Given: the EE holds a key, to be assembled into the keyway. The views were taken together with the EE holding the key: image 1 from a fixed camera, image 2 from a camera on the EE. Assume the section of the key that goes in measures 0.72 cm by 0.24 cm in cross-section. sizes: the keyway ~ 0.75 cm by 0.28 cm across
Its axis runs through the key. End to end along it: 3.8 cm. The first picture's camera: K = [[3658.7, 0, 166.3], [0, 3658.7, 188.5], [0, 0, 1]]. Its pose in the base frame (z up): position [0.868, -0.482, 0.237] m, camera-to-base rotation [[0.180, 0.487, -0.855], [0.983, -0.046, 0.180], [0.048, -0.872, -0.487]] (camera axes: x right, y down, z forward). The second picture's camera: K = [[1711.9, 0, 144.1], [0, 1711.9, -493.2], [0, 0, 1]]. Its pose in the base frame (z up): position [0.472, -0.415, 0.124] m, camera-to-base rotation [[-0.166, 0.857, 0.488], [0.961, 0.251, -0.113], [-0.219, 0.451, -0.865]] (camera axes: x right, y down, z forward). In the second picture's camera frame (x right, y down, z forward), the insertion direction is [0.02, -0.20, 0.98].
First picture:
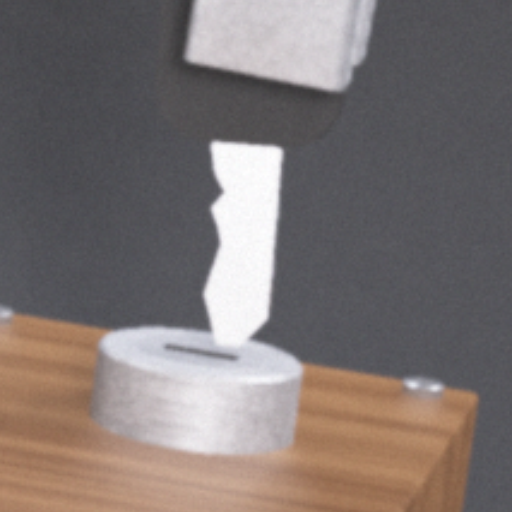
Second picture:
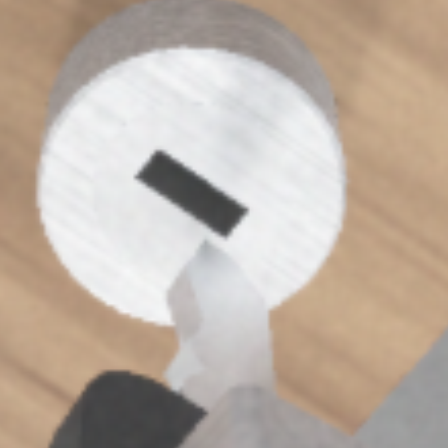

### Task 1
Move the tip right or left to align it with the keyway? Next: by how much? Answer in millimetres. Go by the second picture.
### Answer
left, 1 mm

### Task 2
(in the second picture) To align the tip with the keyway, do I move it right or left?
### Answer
left
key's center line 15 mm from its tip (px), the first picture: (241, 192)
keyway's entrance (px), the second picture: (192, 193)

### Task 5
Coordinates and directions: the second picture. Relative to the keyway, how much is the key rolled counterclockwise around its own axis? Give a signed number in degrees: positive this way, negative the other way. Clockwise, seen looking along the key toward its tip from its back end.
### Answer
+3
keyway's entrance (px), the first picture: (201, 352)

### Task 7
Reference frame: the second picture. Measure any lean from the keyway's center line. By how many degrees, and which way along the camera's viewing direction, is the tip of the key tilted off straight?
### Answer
7° away from the camera

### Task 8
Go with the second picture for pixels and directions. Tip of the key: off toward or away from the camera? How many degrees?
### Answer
Away, 7°
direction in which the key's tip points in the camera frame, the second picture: [0.02, -0.08, 1.00]
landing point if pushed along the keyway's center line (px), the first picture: (226, 362)
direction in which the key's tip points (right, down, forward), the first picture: [-0.08, 0.99, 0.06]
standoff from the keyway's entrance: 2 mm
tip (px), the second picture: (208, 262)
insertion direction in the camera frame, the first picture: [-0.13, 0.98, 0.17]
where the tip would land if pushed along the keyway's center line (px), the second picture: (208, 244)
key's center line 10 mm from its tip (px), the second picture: (211, 349)

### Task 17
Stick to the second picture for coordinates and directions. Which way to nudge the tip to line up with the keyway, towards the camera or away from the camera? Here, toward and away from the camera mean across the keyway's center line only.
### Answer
towards
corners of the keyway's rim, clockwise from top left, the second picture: (158, 147), (250, 209), (225, 239), (133, 177)
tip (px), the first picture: (229, 343)
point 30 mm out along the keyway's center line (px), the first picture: (240, 55)

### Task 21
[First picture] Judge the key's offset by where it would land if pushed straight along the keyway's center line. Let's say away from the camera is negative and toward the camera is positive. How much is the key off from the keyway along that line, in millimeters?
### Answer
+3 mm

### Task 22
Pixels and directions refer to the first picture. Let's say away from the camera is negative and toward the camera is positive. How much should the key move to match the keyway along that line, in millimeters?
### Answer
-3 mm
